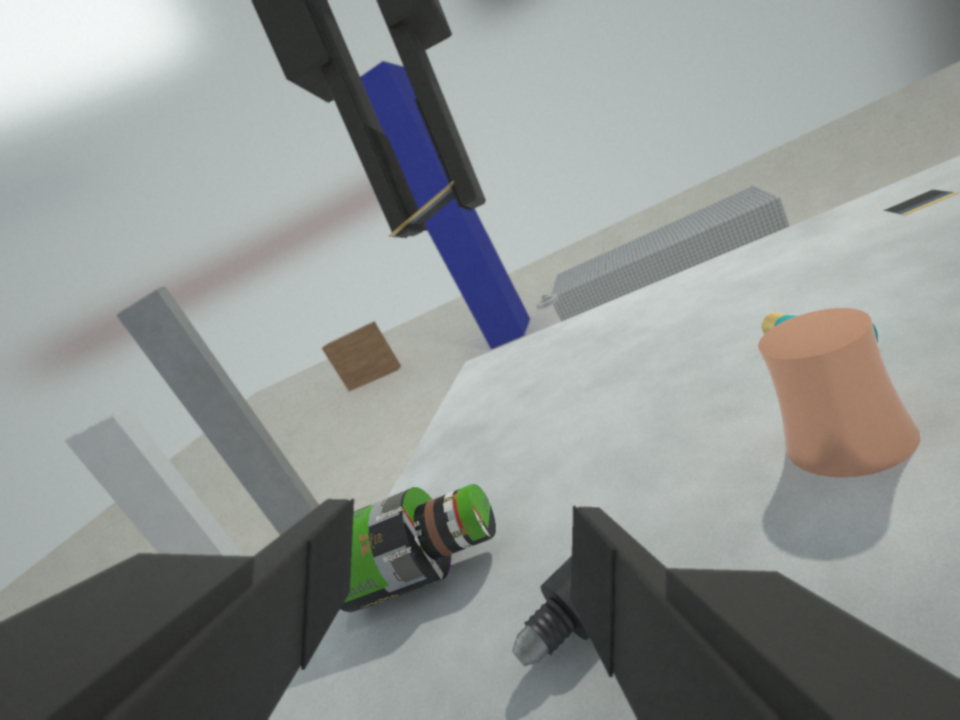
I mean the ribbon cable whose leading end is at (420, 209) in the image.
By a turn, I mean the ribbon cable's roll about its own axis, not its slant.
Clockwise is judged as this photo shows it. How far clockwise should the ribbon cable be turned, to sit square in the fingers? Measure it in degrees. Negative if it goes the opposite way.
15
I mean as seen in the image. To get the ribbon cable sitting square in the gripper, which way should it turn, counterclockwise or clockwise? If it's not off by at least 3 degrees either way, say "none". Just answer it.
clockwise
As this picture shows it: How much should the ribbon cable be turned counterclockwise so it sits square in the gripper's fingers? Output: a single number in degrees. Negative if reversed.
-15
